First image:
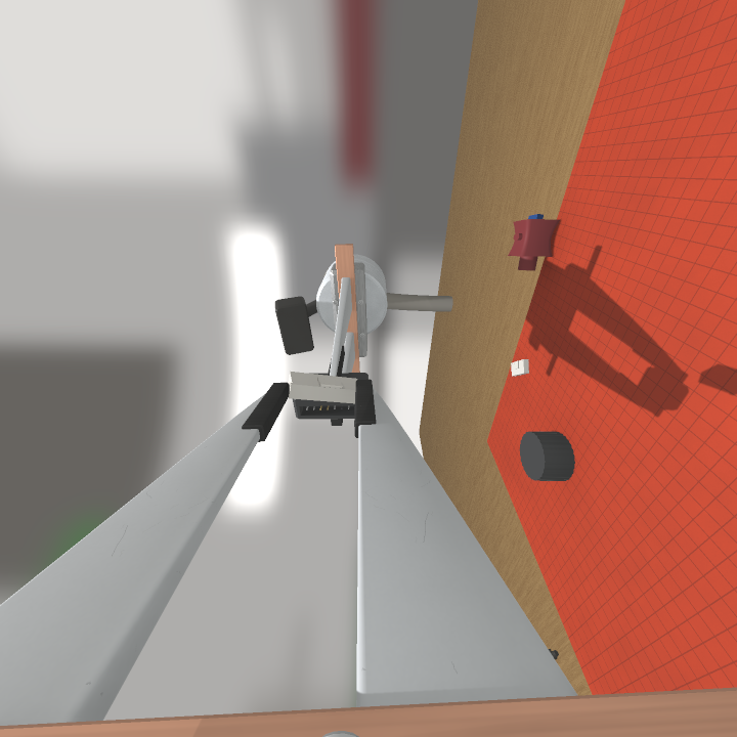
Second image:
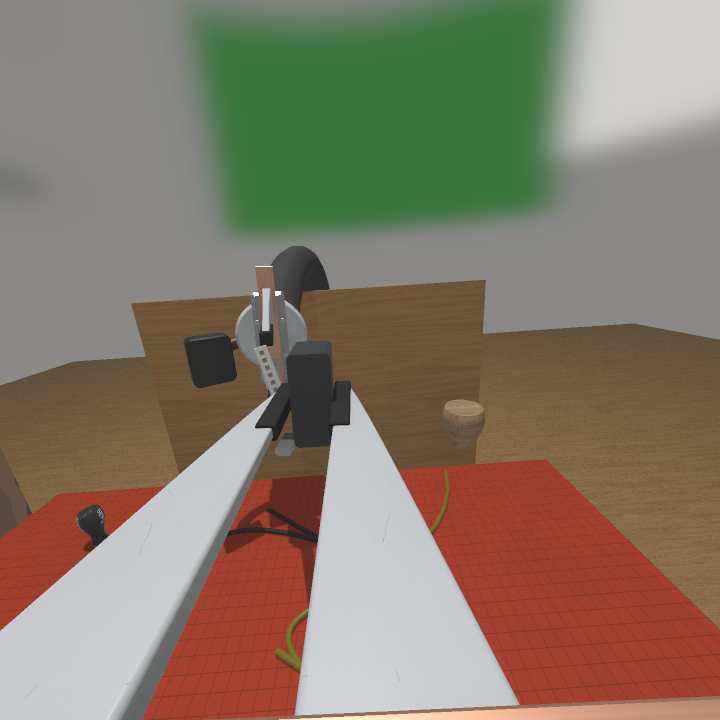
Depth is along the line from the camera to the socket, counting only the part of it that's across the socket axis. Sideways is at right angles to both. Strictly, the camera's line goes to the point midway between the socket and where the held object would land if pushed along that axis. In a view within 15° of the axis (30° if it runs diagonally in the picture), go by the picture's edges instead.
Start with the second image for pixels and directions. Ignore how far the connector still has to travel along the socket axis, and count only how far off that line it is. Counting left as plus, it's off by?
23.1 mm
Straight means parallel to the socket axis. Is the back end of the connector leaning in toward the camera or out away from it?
away
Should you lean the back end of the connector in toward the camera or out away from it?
toward
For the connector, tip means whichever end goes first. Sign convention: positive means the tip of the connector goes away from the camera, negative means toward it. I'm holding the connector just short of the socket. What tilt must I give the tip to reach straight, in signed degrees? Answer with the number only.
22
